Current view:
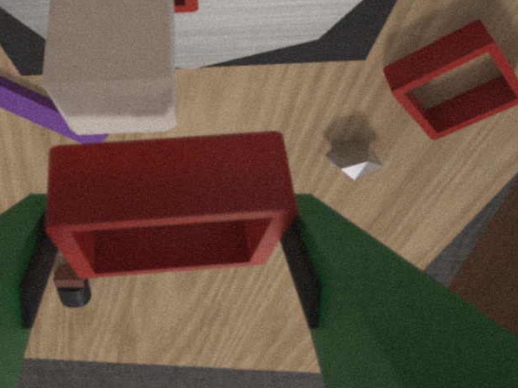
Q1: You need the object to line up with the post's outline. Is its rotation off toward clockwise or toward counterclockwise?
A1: It's off toward clockwise.

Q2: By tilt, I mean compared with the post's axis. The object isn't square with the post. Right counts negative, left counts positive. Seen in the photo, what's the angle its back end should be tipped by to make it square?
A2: 2.8°

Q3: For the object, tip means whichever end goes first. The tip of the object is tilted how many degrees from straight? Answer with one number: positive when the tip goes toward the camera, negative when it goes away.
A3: -4.6°

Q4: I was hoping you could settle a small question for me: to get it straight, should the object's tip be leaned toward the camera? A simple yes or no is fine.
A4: Yes

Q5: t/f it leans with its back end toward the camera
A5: true

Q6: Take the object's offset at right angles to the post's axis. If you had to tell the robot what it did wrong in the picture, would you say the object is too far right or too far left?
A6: I'd say it's too far right.

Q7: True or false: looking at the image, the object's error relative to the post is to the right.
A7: True

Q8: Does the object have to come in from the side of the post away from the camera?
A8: No

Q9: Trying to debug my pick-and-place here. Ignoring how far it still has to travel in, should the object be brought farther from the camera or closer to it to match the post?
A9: Farther
